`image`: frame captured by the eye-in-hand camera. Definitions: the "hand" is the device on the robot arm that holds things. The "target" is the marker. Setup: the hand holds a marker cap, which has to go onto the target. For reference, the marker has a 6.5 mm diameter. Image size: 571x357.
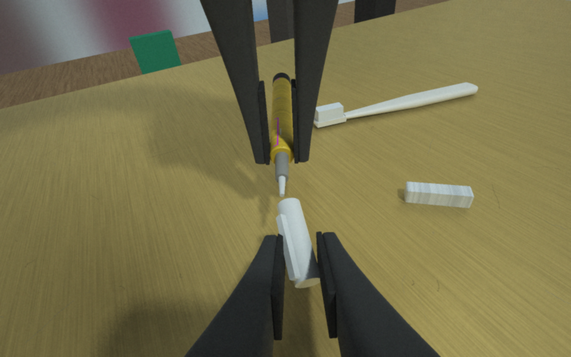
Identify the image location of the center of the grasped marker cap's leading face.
(288, 203)
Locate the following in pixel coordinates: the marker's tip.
(281, 195)
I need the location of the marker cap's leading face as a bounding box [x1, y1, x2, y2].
[276, 197, 299, 210]
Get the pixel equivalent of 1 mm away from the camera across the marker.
1.7
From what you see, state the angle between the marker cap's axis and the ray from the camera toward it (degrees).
60 degrees
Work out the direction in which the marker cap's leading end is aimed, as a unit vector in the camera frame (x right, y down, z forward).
[-0.21, -0.79, 0.57]
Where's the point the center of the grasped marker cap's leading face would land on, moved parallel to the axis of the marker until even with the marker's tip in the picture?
(287, 191)
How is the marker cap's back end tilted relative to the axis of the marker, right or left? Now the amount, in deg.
Right, 11 degrees
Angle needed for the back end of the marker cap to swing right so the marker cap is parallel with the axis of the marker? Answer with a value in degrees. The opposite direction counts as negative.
-11
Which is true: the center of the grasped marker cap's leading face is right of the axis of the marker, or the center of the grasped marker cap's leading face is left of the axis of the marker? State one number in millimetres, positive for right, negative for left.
2.4
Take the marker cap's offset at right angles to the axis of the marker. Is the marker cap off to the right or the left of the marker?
It's off to the right.
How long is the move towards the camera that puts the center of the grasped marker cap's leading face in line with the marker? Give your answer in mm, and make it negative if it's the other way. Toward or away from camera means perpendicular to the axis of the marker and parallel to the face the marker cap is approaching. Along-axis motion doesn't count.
-2.4
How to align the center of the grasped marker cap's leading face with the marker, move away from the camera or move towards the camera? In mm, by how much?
Away, 2.4 mm
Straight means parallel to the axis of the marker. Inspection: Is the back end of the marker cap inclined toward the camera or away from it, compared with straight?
The back end is inclined 12° away from the camera.
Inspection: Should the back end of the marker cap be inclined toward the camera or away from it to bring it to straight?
The back end should be inclined 12° toward the camera.
